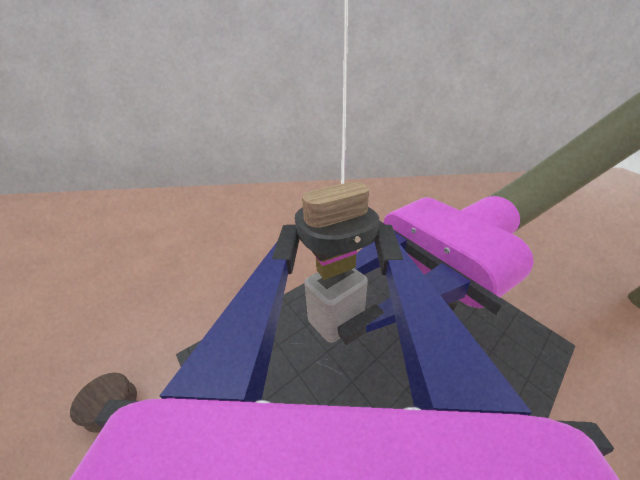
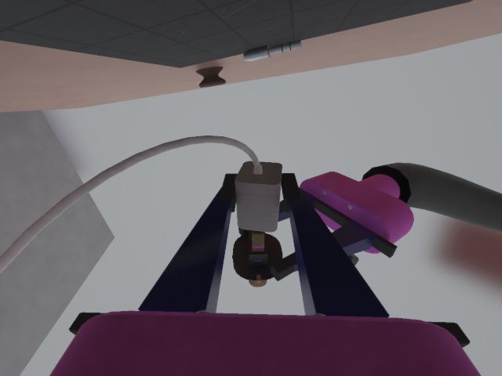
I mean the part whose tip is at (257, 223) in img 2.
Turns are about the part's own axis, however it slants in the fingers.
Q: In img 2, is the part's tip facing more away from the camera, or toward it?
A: Toward
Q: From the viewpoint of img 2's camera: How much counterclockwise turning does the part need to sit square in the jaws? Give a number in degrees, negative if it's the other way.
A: 30.1
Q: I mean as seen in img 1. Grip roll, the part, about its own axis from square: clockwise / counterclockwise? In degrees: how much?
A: Counterclockwise, 30.1°
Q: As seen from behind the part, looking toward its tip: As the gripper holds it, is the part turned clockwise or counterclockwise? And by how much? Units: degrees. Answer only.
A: Counterclockwise, 30.1°
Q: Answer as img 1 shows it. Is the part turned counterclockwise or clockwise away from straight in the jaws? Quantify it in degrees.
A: Counterclockwise, 30.1°
